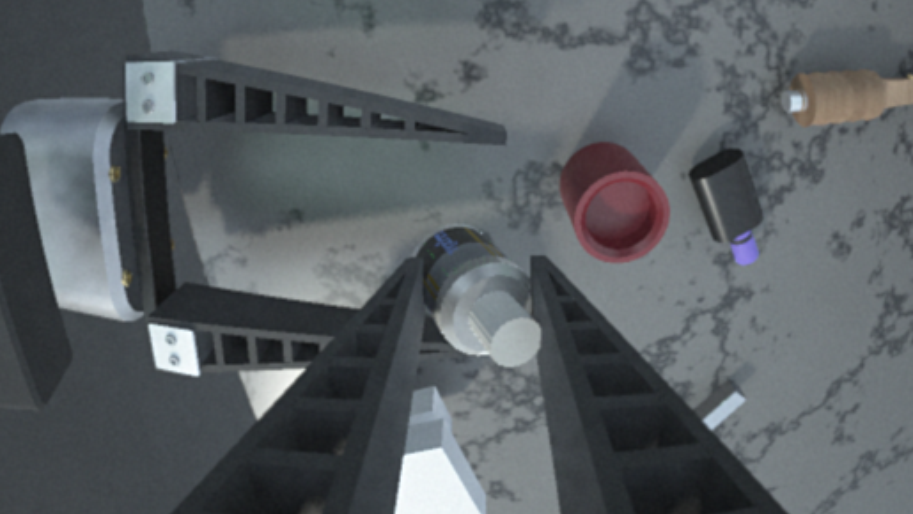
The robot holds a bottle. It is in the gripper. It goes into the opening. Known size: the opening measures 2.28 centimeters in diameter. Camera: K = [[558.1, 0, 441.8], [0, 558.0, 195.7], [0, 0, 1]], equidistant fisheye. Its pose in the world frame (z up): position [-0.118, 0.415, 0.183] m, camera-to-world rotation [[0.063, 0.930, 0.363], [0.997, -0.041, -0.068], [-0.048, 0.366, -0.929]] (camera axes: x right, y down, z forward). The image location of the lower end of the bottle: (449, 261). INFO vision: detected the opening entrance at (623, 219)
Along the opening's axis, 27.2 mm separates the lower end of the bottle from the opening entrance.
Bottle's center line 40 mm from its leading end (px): (512, 337)
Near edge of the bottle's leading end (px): (438, 231)
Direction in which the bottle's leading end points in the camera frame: [-0.29, -0.26, 0.92]
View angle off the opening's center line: 28.3 degrees
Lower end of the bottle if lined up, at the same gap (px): (647, 260)
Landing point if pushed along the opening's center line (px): (452, 218)
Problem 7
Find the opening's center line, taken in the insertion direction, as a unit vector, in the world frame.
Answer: [0.00, 0.00, -1.00]
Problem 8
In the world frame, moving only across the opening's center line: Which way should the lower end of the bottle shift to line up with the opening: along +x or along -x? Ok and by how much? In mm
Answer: +x, 2.5 mm
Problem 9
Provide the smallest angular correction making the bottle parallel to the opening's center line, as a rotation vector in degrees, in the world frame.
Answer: [20, 4, 0]
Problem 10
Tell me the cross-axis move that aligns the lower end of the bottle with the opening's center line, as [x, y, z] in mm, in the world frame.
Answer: [2.5, 51.8, 0.0]
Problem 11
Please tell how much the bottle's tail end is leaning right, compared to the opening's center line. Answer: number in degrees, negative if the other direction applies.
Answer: 20.4
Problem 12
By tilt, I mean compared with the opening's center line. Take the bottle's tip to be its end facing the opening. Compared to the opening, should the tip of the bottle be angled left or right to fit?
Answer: Right.
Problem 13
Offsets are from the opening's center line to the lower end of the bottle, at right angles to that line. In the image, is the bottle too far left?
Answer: Yes
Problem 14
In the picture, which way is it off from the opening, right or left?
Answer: left
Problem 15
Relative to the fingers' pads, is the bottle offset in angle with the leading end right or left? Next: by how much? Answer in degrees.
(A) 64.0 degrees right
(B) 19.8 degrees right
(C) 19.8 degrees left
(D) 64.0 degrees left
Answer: C
